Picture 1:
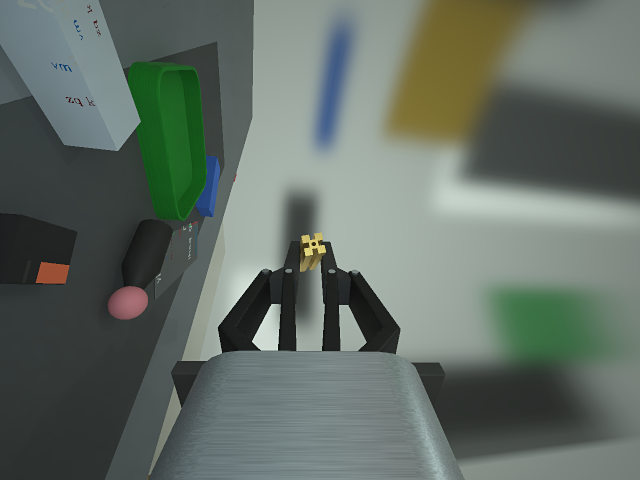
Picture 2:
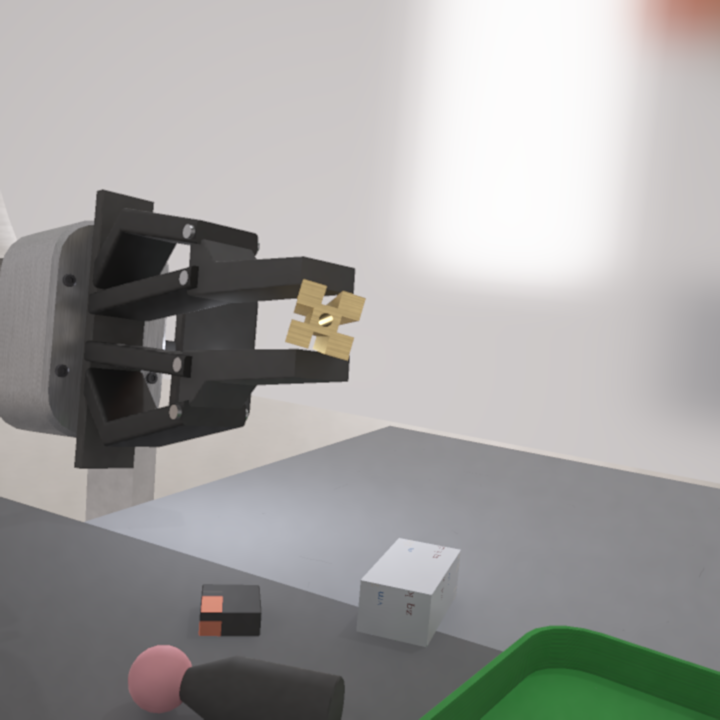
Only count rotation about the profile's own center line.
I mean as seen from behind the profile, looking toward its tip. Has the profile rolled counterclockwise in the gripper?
yes
